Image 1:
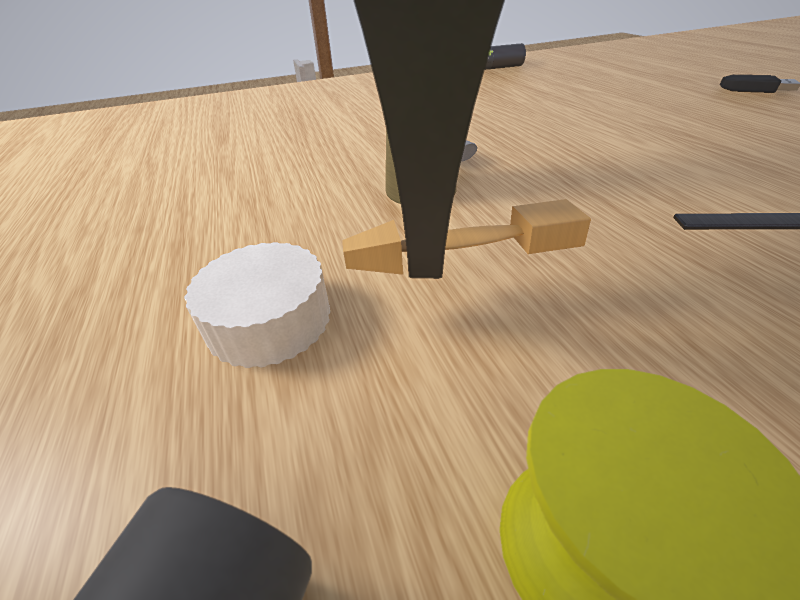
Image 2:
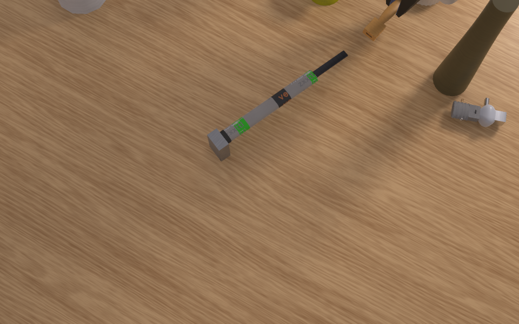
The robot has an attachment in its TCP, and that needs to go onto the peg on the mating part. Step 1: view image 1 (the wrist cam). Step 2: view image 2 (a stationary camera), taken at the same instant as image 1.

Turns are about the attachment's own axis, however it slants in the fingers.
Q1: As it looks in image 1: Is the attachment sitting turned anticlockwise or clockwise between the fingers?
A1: Anticlockwise
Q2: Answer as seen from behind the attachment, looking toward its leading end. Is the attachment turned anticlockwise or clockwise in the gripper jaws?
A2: Anticlockwise
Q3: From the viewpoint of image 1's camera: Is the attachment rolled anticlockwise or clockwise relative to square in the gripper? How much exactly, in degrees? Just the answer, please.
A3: Anticlockwise, 5°
